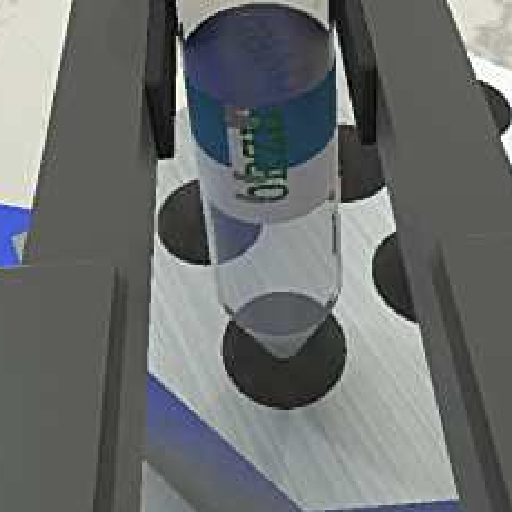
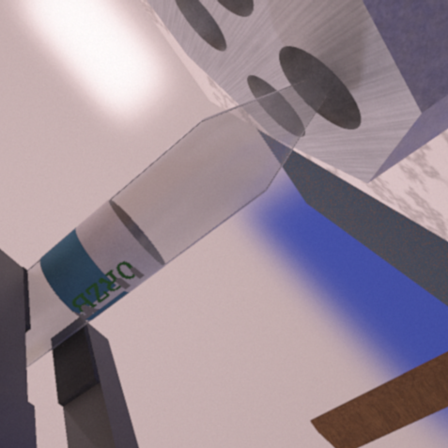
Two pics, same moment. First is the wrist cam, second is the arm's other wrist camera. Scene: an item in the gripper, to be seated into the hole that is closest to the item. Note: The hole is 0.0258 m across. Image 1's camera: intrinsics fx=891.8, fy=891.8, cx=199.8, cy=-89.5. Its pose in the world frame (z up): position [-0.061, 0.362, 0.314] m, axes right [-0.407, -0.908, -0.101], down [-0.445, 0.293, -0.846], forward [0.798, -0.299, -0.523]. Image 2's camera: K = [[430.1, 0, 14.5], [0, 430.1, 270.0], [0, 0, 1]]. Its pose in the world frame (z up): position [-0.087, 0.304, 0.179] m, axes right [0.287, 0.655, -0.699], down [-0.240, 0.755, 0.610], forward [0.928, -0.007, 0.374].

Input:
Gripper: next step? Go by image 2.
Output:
It's lined up and straight, so slide it straight in.
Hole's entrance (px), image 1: (283,346)
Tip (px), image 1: (283,344)
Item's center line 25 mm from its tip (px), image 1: (276,267)
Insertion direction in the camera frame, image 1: [0.10, 0.85, 0.52]
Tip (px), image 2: (316,88)
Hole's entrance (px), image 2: (317,88)
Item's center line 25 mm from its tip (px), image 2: (223,162)
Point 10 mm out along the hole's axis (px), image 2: (278,120)
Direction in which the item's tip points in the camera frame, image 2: [0.70, -0.61, -0.37]
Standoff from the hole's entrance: 0.2 mm
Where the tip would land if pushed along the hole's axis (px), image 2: (316,88)
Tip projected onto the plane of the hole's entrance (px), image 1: (283,345)
